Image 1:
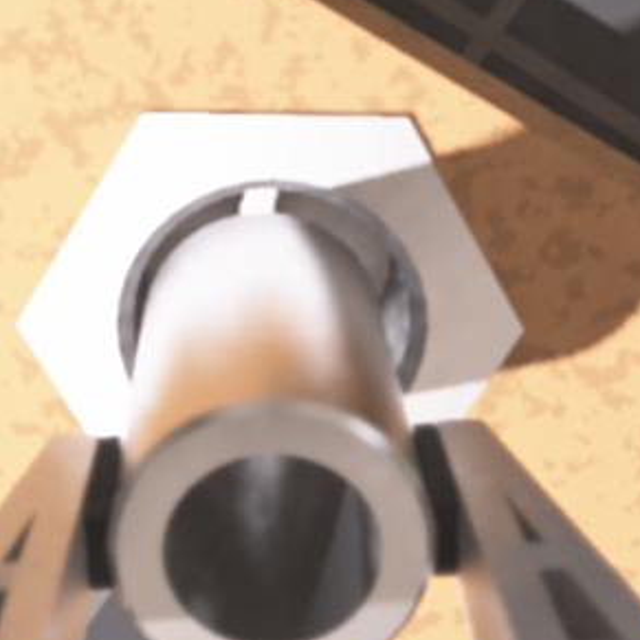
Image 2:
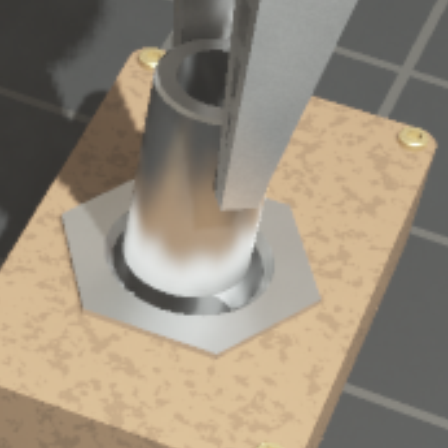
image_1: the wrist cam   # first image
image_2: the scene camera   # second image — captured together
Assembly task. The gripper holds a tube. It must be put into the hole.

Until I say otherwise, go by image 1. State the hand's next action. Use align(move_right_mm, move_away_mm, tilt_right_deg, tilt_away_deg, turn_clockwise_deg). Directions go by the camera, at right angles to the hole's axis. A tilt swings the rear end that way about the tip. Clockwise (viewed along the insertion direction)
align(1.0, 1.3, 0, 0, 0)
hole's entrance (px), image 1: [271, 327]
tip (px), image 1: [262, 324]
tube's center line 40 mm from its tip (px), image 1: [270, 507]
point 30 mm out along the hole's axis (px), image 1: [278, 454]
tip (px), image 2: [186, 252]
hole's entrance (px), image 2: [189, 255]
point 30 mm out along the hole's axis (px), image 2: [212, 148]
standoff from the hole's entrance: 1.9 mm
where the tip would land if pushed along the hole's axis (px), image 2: [184, 259]
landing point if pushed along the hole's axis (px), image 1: [262, 317]

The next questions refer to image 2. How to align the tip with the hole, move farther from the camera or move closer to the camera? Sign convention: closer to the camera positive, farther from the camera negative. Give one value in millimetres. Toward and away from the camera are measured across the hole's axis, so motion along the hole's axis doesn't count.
-1.4

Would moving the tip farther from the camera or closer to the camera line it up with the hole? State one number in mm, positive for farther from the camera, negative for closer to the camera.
1.4

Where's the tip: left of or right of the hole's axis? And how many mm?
left, 0.8 mm

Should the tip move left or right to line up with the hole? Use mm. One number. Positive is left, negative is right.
-0.8
